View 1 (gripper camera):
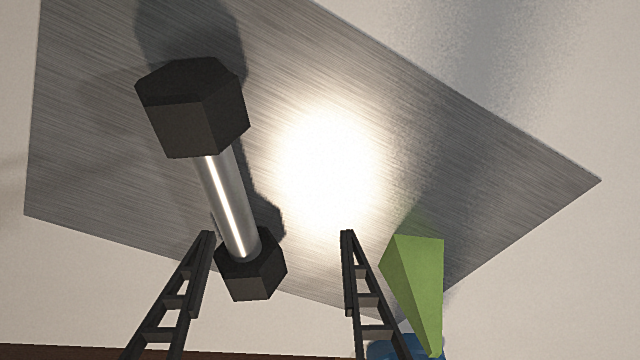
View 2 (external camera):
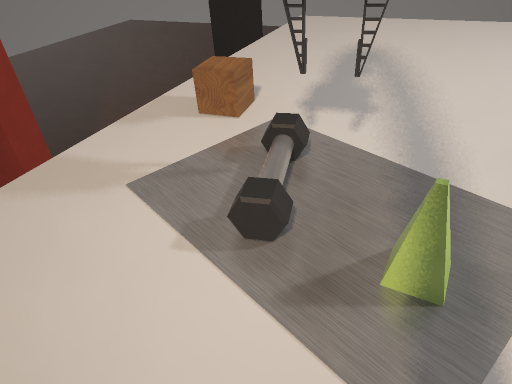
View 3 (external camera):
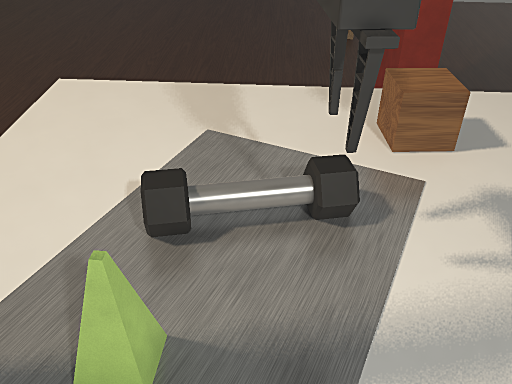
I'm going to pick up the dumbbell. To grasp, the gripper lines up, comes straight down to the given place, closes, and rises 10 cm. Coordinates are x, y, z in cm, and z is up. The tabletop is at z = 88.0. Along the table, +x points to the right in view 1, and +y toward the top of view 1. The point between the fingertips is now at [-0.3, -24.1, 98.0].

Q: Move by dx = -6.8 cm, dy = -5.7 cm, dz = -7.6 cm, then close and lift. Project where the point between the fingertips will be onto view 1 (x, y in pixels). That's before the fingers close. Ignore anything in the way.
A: [185, 204]

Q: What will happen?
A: A finger hits the dumbbell on the way in.

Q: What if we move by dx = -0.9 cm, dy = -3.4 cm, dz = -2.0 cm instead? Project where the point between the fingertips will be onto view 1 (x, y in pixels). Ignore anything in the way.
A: [267, 249]

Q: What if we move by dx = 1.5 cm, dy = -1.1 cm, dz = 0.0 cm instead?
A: [317, 252]
